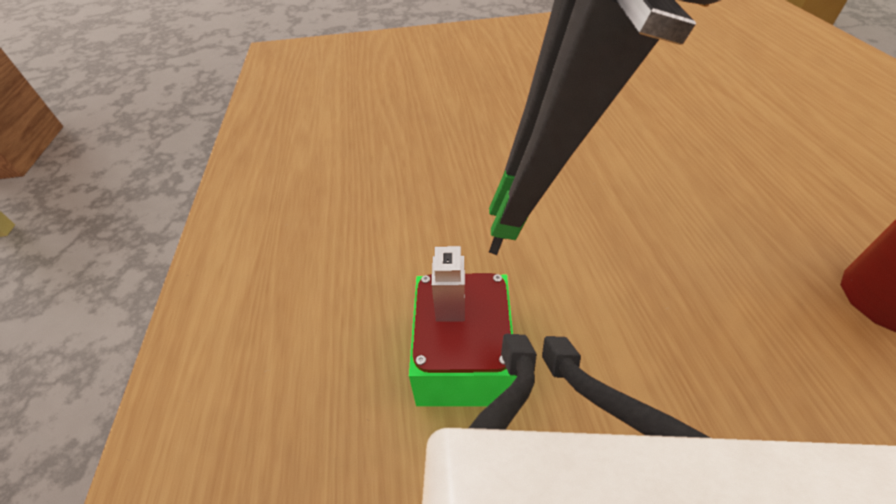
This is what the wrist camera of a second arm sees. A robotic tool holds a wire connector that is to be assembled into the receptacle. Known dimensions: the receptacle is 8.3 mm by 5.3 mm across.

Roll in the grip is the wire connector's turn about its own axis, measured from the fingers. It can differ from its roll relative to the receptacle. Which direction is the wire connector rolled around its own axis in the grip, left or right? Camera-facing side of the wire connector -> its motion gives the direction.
left

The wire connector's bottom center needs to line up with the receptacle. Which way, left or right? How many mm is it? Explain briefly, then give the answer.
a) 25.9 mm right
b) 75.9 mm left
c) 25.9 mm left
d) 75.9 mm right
Bottom at [494, 249], receptacle at [447, 258]
Gap along the axis ≈ 8.1 mm
Pushed straight in, it lands at [494, 259]
Its miss has a component of 46.4 px right
Scale that way ≈ 1.79 px/mm
Offset = 46.4 / 1.79 = 25.9 mm
=> c

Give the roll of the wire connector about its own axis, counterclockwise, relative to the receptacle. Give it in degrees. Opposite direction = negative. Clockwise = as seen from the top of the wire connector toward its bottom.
-20

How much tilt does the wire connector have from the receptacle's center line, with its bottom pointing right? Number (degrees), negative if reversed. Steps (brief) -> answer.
Bottom at [494, 249]
10 mm back along its center line: [499, 236]
If it were straight, that would be at [495, 236]
The difference has a component of 3.8 px right
At about 1.91 px/mm, that's 3.8 / 1.91 = 2.0 mm
Its top leans asin(2.0 / 10) = 12° that way, so its bottom points left
=> -12

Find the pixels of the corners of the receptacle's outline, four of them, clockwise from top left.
[442, 252], [452, 252], [452, 263], [442, 264]

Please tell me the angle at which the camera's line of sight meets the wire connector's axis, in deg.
45°

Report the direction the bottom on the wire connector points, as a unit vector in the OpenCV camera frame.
[-0.16, 0.66, 0.74]

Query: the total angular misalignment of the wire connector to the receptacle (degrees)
12°
